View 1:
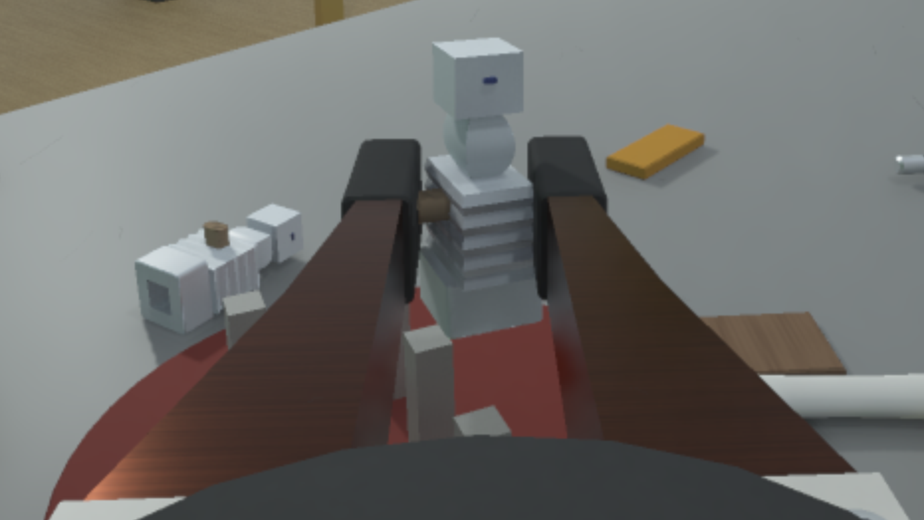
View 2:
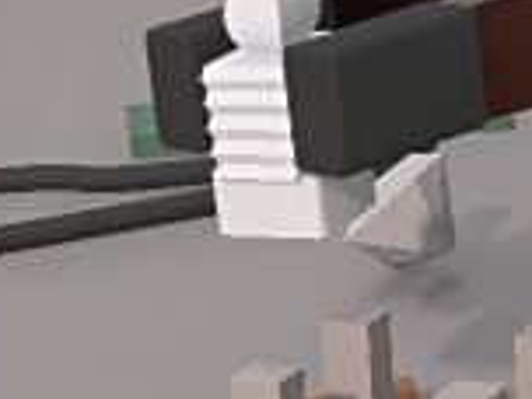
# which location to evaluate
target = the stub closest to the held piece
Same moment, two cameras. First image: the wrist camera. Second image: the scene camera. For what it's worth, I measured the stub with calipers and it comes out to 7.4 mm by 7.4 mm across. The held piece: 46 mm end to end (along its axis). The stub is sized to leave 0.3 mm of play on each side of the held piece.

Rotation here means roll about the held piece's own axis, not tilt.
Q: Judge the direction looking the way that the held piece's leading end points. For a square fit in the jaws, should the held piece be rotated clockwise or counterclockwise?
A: Clockwise

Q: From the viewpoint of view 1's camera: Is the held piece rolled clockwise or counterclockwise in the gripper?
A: Counterclockwise
